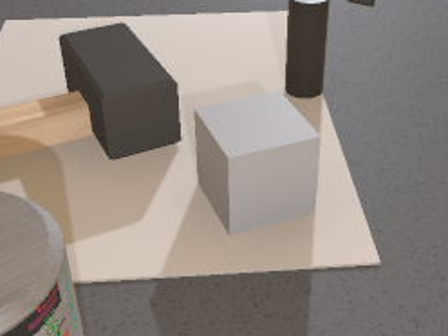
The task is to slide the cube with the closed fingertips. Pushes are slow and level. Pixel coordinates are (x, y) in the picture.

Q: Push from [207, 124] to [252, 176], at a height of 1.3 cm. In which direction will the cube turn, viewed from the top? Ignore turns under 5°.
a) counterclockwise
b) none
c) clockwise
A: b
